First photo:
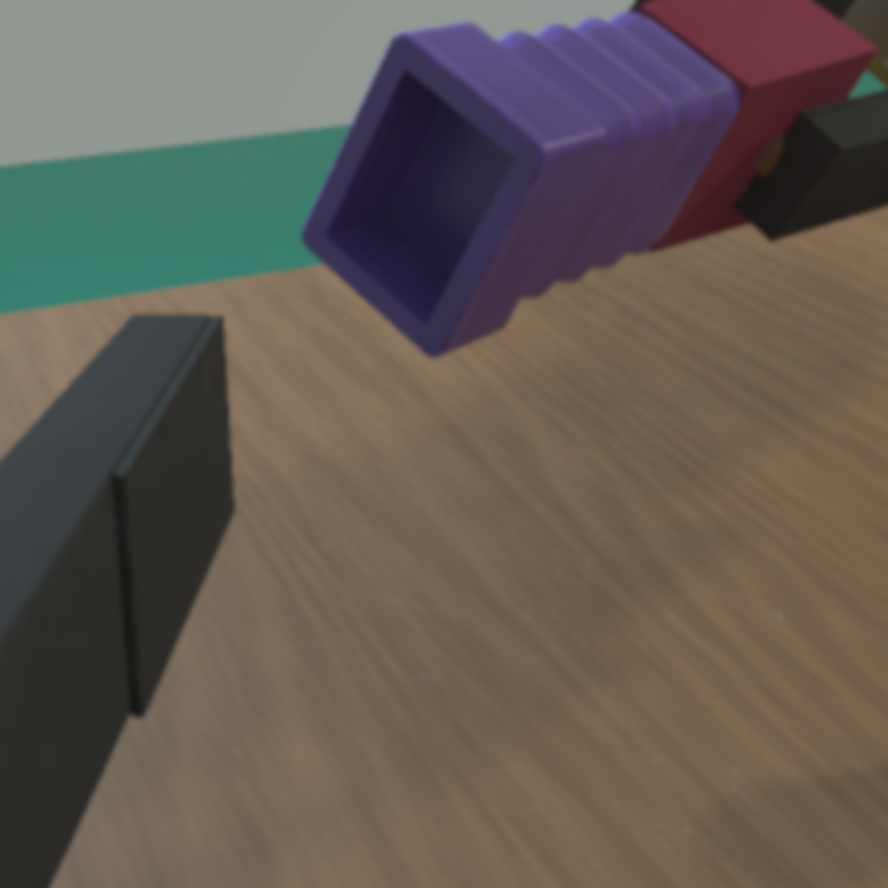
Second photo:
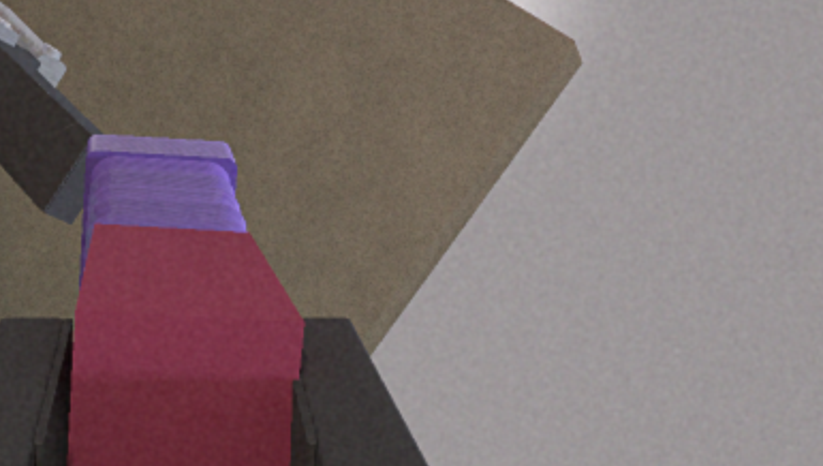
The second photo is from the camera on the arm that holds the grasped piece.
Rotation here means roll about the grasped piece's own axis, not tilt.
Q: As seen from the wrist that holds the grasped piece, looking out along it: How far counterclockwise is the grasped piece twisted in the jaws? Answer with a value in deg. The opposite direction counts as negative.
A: -4
